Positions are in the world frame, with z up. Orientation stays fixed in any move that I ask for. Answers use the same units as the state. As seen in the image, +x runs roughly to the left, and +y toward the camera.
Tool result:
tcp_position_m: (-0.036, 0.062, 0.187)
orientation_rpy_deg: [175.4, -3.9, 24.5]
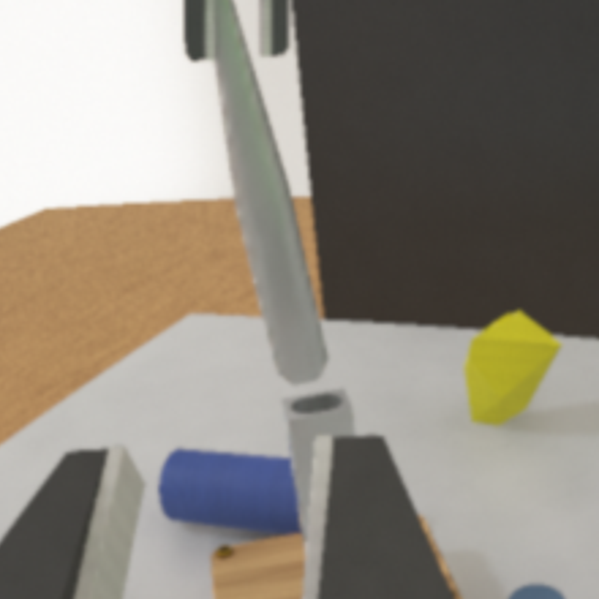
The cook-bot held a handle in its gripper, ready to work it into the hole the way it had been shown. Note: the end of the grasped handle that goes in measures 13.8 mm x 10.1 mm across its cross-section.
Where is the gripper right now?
(-0.036, 0.062, 0.187)
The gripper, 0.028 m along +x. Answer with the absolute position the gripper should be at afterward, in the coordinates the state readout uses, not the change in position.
(-0.008, 0.062, 0.187)
